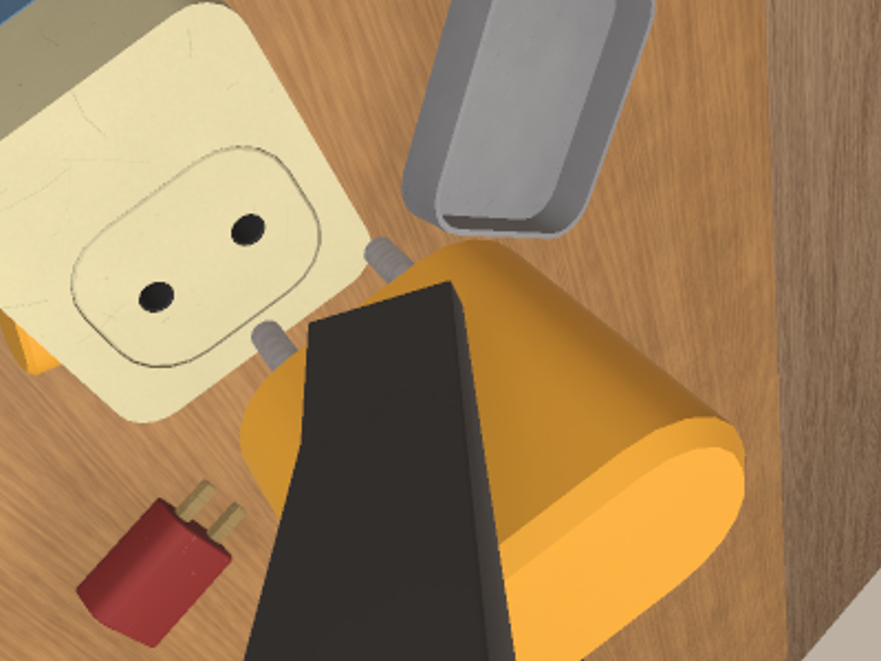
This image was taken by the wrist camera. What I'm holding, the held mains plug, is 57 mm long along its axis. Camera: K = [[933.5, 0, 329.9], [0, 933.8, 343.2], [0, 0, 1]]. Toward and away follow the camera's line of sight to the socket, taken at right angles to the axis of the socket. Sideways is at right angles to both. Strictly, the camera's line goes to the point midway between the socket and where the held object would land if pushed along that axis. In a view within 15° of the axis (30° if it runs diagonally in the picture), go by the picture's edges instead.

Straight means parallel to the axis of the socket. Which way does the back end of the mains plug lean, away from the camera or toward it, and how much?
Toward the camera, 2.6 degrees.
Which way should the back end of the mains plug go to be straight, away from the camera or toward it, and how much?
Away from the camera, 2.6 degrees.
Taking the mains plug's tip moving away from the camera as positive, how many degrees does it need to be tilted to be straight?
-2.6°
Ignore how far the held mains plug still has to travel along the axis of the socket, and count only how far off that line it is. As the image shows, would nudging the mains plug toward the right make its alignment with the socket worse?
Yes
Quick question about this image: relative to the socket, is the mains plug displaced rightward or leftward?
It's displaced rightward.
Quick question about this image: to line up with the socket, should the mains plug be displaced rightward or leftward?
It should be displaced leftward.
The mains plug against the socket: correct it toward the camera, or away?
away
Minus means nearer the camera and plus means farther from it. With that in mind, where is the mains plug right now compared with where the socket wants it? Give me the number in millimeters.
-9.4 mm
